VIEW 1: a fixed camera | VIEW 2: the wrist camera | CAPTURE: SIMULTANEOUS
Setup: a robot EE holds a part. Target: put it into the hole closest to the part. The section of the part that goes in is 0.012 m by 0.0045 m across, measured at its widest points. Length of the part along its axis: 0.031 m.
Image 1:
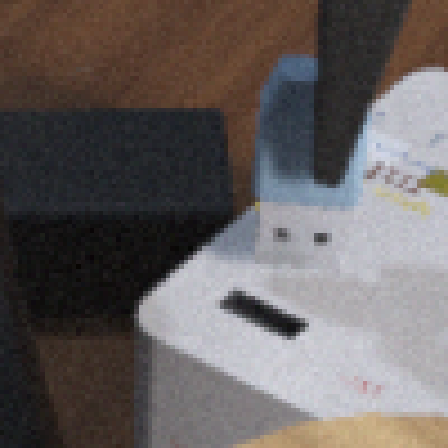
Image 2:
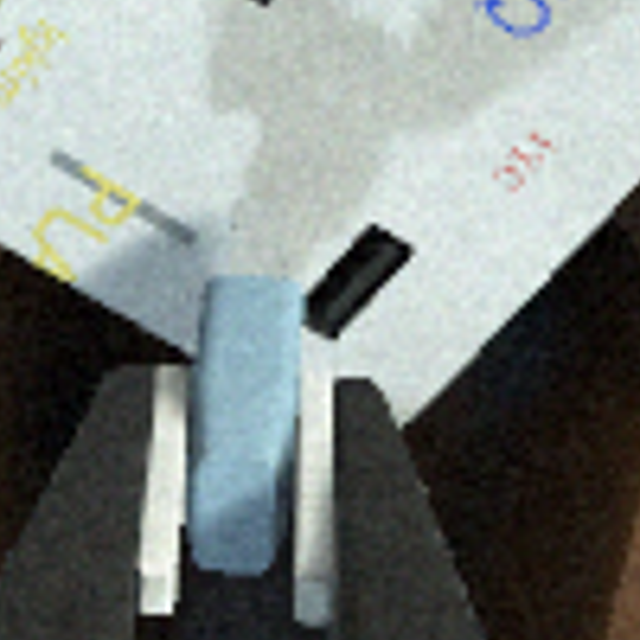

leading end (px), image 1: (298, 259)
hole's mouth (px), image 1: (263, 314)
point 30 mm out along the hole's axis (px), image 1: (274, 132)
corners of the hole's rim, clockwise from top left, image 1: (215, 305), (235, 287), (311, 323), (291, 341)
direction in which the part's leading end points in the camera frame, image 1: [-0.08, 0.82, 0.57]
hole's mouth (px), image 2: (351, 283)
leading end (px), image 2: (260, 262)
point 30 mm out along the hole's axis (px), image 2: (333, 528)
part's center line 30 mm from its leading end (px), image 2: (235, 502)
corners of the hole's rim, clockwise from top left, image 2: (371, 221), (418, 249), (332, 343), (286, 316)
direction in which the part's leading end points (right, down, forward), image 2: [0.02, -0.43, 0.90]
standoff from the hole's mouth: 3.9 mm
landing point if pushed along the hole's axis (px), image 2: (263, 234)
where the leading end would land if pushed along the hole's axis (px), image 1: (296, 281)
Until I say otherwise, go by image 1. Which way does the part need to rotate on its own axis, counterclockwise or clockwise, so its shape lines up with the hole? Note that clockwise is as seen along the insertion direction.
clockwise
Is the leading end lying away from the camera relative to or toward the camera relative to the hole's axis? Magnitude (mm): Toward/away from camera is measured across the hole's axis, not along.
away, 7.5 mm
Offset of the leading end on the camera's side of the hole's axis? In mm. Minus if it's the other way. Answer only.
-7.5
